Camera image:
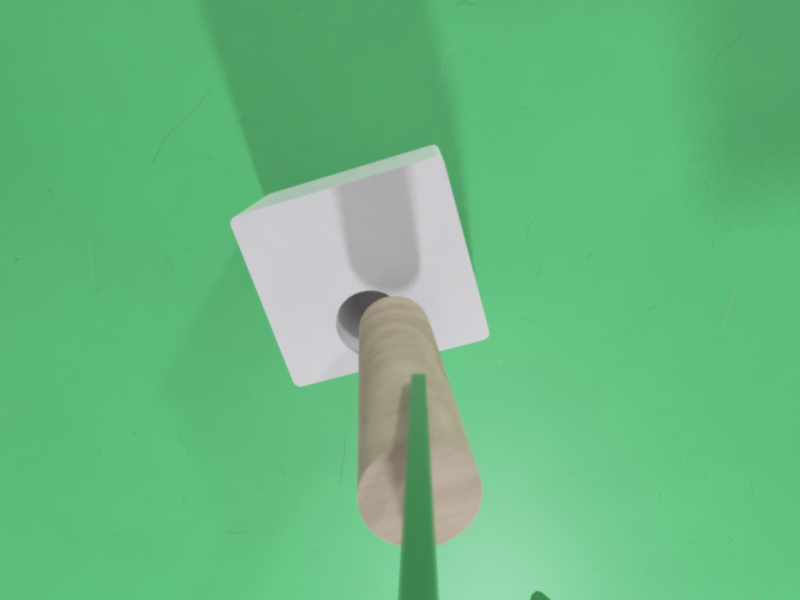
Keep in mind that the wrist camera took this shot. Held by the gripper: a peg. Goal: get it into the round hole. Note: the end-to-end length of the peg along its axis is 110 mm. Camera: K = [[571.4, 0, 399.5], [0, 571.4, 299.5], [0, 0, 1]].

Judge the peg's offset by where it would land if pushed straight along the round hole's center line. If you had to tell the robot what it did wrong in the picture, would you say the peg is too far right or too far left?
I'd say it's too far right.
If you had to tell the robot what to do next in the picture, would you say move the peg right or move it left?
I'd say move it left.
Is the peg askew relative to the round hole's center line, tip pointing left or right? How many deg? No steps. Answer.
5 degrees left
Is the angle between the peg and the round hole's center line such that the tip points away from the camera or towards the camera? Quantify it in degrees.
2 degrees away
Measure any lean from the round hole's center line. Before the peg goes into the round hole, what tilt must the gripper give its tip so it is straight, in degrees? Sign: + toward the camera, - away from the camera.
+2°
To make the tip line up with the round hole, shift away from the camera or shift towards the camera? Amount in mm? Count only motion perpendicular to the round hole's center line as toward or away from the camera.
6 mm away
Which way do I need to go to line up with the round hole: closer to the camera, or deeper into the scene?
Deeper into the scene.
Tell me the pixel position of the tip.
(394, 329)
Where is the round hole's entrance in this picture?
(371, 324)
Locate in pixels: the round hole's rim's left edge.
(336, 318)
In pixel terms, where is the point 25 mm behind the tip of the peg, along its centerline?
(398, 353)
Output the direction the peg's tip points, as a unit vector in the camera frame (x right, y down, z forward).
[-0.06, -0.31, 0.95]
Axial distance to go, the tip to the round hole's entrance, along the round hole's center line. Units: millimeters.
16 mm
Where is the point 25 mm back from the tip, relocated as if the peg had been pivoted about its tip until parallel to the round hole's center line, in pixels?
(392, 355)
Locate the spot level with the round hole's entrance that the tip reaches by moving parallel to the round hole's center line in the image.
(396, 316)
